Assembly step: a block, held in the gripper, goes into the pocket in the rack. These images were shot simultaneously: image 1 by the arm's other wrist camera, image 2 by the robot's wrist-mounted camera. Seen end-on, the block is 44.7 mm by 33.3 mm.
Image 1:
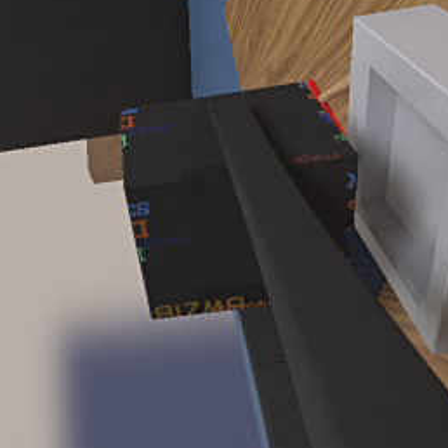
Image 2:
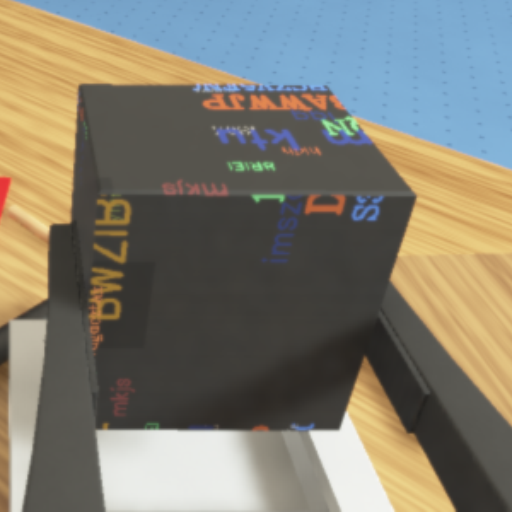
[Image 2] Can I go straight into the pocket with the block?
Yes. It's lined up and straight, so guide it straight in.

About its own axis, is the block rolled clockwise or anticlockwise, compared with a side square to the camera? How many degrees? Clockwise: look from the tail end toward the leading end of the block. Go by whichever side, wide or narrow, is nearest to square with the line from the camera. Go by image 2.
Anticlockwise, 19°
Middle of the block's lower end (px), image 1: (326, 185)
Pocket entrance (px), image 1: (391, 181)
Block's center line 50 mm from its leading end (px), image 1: (136, 211)
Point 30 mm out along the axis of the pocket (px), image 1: (273, 197)
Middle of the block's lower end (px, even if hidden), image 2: (188, 356)
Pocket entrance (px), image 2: (175, 417)
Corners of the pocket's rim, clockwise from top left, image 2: (49, 345), (267, 346), (331, 506), (59, 505)
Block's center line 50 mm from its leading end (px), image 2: (227, 133)
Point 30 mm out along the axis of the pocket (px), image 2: (193, 306)
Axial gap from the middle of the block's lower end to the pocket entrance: 16 mm
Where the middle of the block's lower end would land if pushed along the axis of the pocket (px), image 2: (178, 413)
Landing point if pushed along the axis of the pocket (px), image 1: (390, 176)
